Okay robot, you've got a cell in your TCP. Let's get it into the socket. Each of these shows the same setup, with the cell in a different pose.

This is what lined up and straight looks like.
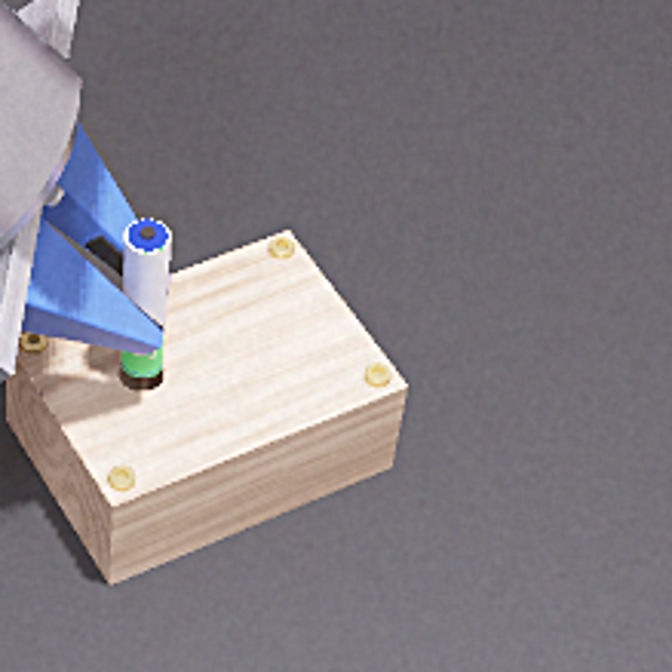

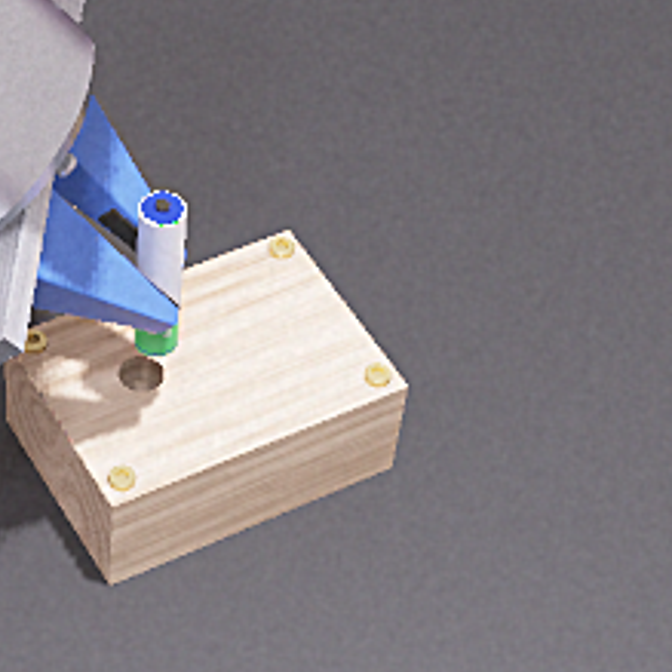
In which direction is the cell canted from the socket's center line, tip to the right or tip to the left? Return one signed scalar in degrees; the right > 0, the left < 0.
0
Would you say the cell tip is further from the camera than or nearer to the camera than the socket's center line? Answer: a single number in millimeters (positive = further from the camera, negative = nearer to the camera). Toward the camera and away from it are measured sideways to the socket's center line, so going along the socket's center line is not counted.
-7.7
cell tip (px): (155,341)
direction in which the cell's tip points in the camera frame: [-0.02, 0.56, 0.83]
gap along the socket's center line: 21.1 mm

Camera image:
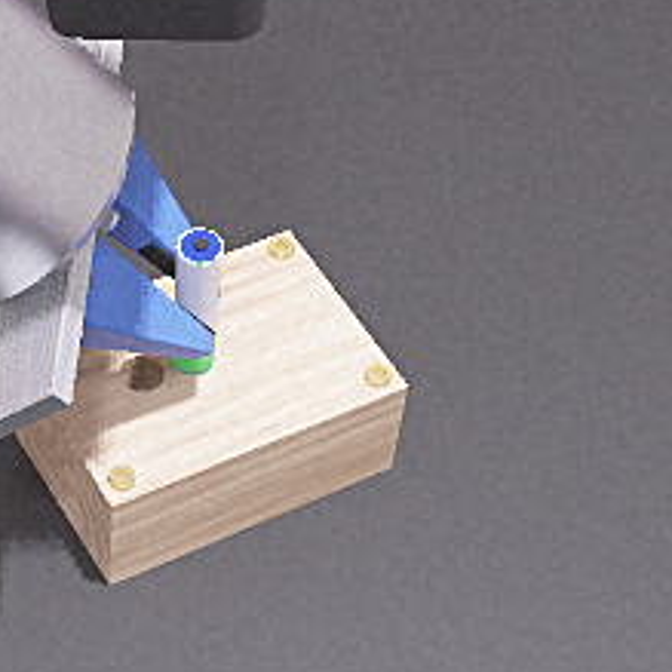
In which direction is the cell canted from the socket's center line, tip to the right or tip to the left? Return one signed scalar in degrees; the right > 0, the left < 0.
0
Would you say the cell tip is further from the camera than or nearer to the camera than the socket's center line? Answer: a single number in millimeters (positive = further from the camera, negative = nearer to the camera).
4.9
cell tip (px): (193,359)
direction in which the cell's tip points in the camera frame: [0.00, 0.50, 0.87]
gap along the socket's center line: 0.5 mm
